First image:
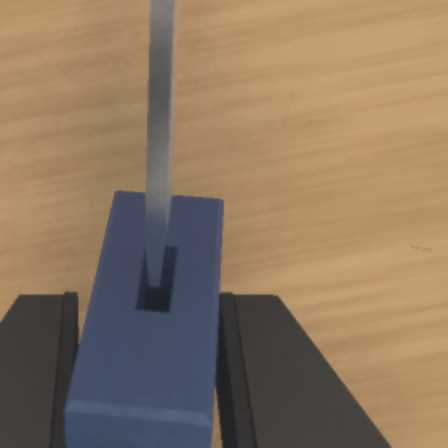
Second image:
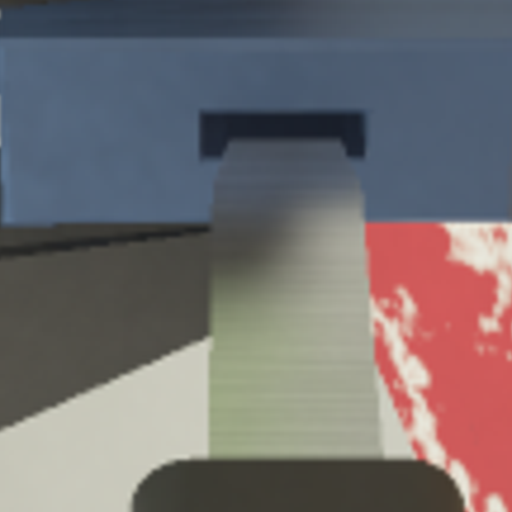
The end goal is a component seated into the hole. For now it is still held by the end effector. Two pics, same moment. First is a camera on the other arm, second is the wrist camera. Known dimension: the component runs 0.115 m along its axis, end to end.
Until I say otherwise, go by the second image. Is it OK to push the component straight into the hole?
Yes. It's lined up and straight, so slide it straight in.

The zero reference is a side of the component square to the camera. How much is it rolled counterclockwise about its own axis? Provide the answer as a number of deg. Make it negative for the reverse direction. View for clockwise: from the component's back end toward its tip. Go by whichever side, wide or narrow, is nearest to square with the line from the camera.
-2.1
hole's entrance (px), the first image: (157, 275)
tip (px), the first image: (157, 264)
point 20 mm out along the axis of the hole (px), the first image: (161, 140)
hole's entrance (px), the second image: (284, 136)
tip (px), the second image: (284, 147)
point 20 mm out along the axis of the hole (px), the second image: (288, 271)
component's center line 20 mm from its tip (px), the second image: (289, 284)
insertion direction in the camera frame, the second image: [-0.02, -0.51, 0.86]
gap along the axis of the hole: 1.7 mm
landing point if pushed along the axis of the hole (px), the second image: (284, 136)
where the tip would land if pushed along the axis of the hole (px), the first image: (157, 275)

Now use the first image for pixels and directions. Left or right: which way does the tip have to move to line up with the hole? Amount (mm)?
0.0 mm
